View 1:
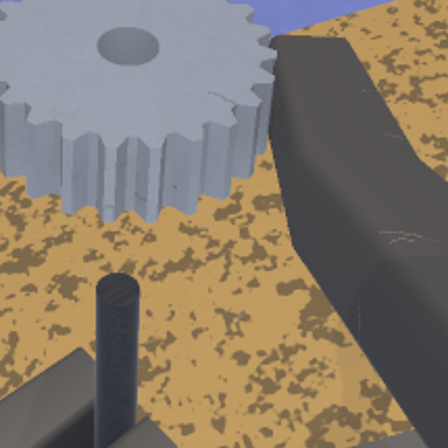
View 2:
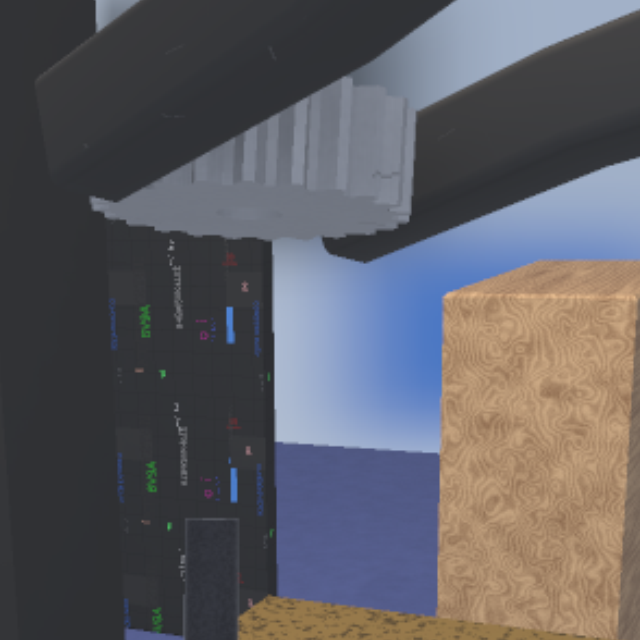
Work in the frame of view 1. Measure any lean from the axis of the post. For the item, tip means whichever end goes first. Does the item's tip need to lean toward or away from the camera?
It needs to lean toward the camera.
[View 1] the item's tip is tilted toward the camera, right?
no
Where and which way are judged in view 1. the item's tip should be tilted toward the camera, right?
yes
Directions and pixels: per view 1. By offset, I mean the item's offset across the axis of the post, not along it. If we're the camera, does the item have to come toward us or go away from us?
away from us
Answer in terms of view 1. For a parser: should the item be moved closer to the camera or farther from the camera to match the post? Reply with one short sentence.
It should be moved farther from the camera.
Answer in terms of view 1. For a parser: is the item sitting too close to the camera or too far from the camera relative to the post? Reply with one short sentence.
It is too close to the camera.
